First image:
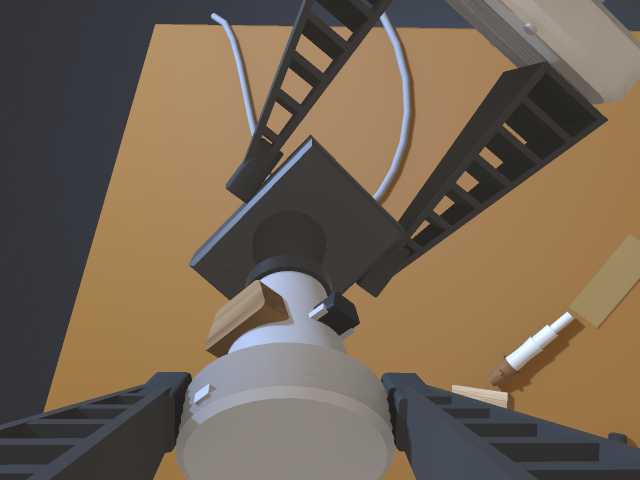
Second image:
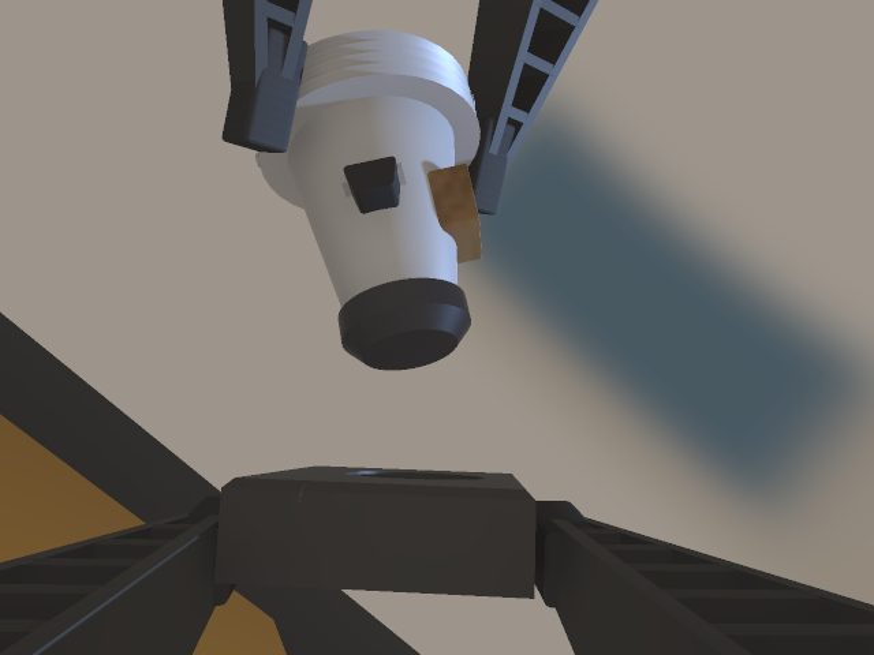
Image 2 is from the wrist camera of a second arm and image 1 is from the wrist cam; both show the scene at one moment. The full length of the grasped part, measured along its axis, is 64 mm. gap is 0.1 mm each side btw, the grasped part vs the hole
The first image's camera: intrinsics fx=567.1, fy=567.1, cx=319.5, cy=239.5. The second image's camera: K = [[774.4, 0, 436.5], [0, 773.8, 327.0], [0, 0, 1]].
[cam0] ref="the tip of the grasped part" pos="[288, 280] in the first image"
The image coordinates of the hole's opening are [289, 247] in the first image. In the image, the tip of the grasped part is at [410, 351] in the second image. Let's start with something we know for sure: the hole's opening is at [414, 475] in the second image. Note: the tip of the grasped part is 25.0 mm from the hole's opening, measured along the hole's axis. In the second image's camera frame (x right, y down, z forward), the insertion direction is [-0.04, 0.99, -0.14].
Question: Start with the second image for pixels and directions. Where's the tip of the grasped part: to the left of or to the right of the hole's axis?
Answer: Left
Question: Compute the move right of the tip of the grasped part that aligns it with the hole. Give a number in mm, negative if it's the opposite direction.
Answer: 1.9
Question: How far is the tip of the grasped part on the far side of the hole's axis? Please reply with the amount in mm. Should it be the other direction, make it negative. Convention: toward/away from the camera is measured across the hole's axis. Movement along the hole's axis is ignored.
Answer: 2.6
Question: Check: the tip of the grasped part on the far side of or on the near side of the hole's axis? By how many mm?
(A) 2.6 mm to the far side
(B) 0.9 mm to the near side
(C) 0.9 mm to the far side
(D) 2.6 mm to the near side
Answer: A
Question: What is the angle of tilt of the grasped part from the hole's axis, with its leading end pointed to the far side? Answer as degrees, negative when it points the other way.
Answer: -17
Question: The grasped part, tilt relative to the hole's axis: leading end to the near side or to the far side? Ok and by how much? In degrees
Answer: 17° to the near side
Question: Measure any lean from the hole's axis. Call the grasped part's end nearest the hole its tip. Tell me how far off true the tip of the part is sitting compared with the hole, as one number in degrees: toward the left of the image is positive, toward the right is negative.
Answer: -12°
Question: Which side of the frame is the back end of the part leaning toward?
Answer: Left
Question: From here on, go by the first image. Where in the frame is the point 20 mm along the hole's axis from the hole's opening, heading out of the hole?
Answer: [289, 265]
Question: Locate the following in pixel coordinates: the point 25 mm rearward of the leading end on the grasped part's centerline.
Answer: [288, 337]
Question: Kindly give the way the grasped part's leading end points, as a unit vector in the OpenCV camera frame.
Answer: [-0.03, -0.60, 0.80]
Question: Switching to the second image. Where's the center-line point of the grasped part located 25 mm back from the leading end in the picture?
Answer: [390, 247]
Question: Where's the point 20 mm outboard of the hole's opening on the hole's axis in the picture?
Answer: [418, 374]
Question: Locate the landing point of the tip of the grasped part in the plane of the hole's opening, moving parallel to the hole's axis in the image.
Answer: [405, 474]
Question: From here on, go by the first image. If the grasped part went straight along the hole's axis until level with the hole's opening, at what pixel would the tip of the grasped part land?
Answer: [289, 256]
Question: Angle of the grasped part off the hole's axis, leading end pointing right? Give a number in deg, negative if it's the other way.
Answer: 0
